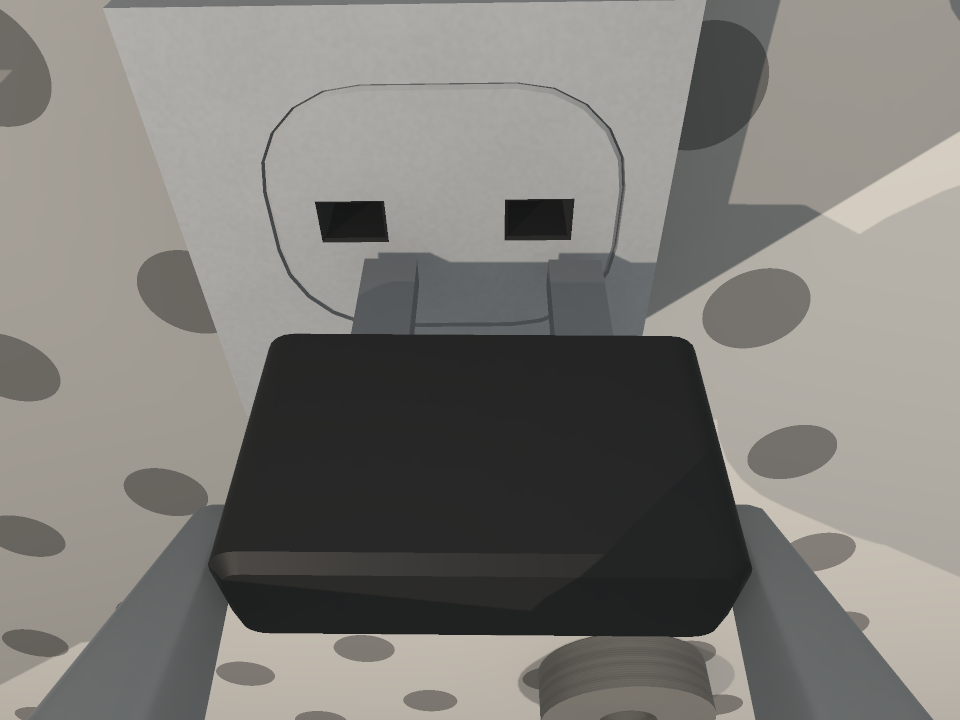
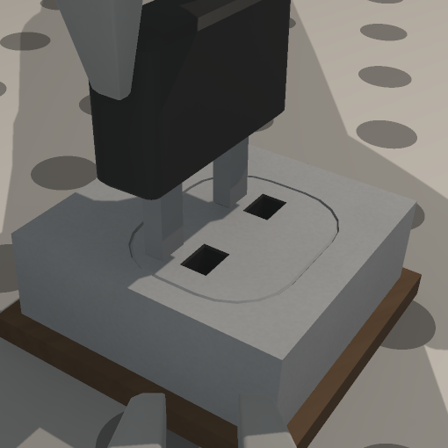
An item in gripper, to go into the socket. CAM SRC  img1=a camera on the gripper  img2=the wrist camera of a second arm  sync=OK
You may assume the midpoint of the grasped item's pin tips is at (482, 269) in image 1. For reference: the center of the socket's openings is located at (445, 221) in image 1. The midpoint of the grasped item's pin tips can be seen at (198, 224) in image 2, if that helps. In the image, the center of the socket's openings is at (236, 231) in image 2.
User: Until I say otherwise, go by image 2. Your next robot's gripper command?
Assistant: Tilt the item's back end 2° to the right, pivoting on its leading end. Move the item 7.3 mm to the right and 0.7 mm away from the viewer. Then push it straight in.
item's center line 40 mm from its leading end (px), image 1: (479, 574)
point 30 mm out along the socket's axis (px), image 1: (434, 410)
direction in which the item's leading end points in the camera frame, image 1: [0.01, -0.73, 0.68]
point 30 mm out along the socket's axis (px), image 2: (246, 87)
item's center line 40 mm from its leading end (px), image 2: (197, 17)
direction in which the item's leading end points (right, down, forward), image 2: [0.01, 0.84, 0.55]
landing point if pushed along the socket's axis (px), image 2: (198, 231)
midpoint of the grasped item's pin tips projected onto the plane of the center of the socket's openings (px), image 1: (482, 261)

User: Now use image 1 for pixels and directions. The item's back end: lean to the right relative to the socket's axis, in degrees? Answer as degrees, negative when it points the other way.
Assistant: 0

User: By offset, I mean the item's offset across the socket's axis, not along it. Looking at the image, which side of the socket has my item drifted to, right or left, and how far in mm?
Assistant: Right, 4.6 mm

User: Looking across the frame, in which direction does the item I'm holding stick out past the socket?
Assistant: To the right.

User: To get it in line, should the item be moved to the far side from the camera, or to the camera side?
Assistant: To the camera side, 5.7 mm.

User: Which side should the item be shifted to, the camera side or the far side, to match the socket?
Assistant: The camera side, 5.7 mm.
